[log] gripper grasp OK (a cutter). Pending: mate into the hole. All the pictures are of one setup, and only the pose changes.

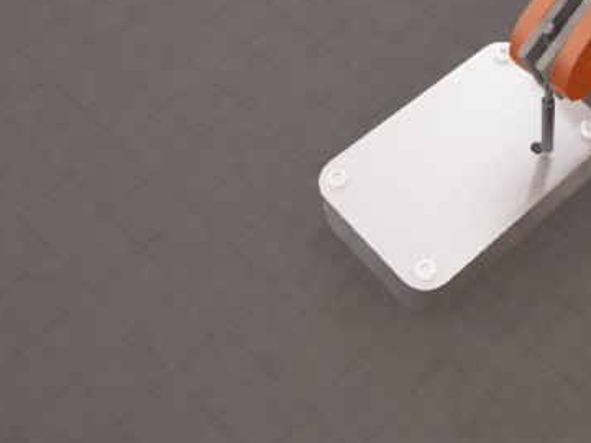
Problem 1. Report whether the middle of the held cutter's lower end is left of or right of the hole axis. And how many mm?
Right, 2.7 mm

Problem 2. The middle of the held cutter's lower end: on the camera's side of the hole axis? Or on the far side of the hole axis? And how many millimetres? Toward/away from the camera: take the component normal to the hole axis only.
Camera's side, 0.6 mm
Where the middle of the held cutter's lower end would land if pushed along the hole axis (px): (546, 152)

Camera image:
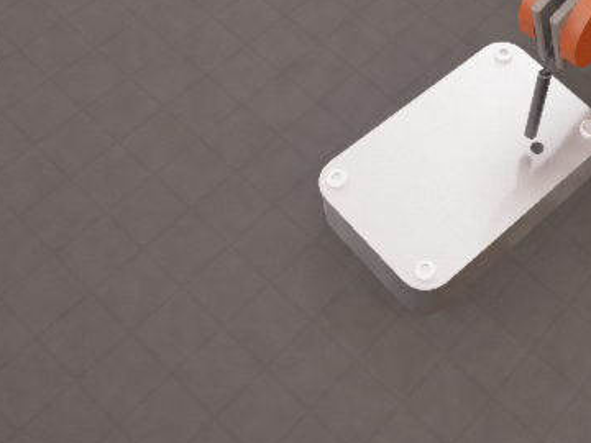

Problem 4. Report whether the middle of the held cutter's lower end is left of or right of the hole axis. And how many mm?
Left, 2.6 mm

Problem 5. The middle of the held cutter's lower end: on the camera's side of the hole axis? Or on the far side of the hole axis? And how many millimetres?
Far side, 0.3 mm
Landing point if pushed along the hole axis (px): (528, 144)

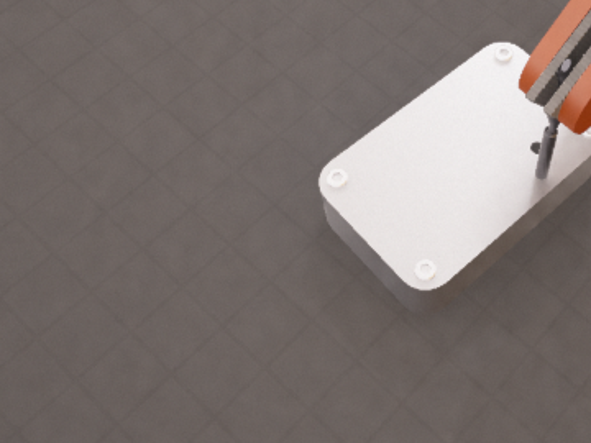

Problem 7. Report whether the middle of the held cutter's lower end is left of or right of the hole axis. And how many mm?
Right, 2.7 mm

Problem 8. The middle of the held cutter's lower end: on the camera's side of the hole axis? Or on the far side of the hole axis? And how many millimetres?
Camera's side, 7.7 mm
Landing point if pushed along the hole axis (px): (541, 174)

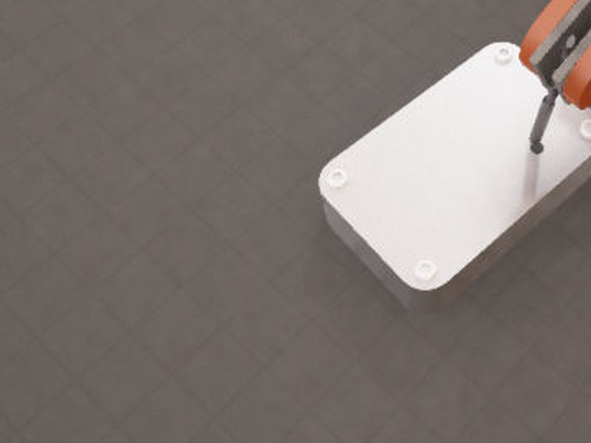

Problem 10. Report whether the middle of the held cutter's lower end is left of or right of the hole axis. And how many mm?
Left, 1.1 mm

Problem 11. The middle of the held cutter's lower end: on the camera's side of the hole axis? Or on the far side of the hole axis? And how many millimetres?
Far side, 2.1 mm
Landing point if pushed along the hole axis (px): (534, 140)

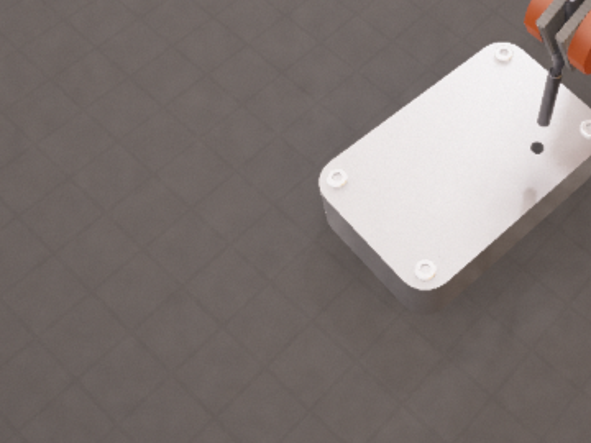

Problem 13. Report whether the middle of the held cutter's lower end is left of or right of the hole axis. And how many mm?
0.0 mm

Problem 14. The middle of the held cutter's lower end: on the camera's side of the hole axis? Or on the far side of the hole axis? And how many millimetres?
0.0 mm
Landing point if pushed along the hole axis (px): (537, 147)
